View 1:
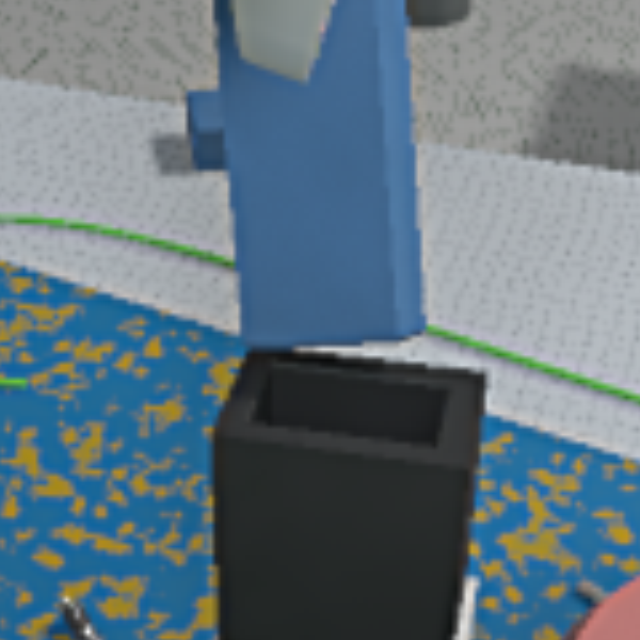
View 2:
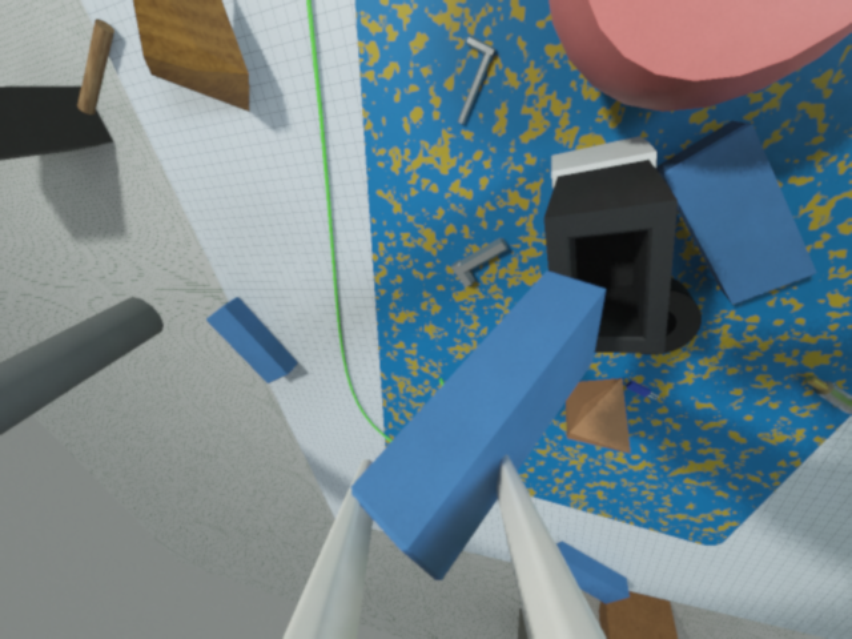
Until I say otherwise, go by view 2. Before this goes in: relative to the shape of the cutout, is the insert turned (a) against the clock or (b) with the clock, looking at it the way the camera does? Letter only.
b

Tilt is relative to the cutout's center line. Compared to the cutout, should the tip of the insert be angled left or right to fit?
Left.

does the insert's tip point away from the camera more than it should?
no

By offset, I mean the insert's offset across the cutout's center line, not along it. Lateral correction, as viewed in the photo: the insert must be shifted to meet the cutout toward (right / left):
Right

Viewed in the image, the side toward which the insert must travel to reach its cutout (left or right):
Right

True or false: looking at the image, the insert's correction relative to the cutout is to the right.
True

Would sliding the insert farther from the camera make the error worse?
Yes
